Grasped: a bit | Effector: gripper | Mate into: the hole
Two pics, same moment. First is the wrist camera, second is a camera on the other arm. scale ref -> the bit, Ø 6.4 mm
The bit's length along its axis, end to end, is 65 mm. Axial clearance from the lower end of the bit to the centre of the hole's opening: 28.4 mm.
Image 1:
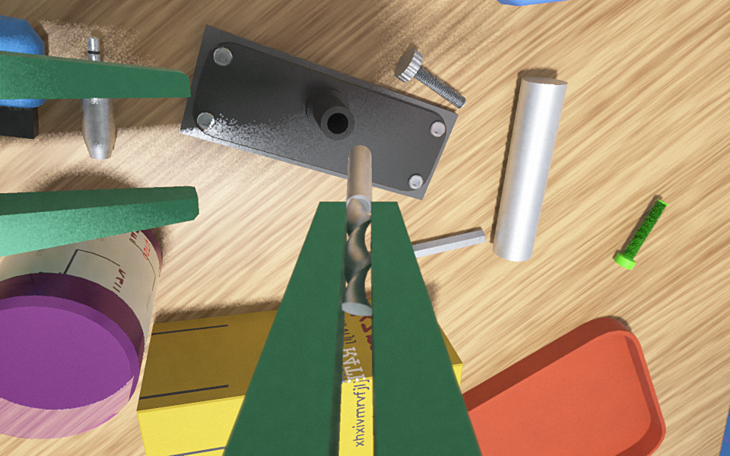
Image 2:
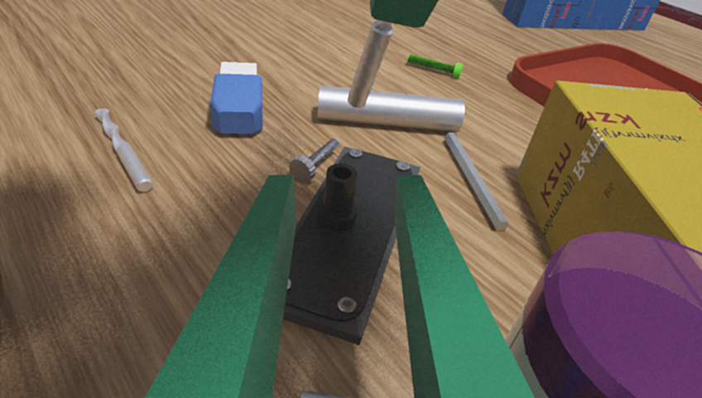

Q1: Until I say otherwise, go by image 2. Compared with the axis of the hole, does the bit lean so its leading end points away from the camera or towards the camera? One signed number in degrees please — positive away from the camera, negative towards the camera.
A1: 13
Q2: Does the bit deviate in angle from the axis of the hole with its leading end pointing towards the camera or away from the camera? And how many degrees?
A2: Away, 13 deg
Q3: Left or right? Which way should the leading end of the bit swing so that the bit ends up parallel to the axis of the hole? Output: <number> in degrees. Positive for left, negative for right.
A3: -9
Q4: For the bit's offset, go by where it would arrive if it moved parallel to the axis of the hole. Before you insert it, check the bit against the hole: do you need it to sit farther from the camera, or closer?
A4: Closer
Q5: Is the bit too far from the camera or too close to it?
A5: Too far from the camera, by 1.1 mm.
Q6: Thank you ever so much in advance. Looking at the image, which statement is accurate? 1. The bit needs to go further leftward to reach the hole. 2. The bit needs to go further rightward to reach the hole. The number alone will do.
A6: 1
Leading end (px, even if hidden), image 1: (360, 154)
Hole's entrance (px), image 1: (337, 123)
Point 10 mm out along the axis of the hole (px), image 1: (343, 131)
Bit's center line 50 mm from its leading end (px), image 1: (358, 260)
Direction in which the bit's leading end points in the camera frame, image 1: [0.00, -0.55, 0.84]
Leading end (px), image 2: (356, 102)
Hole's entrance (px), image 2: (342, 172)
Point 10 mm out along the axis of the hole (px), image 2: (344, 150)
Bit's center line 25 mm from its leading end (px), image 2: (378, 38)
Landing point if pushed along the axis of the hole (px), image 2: (346, 171)
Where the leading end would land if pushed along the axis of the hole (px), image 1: (340, 128)
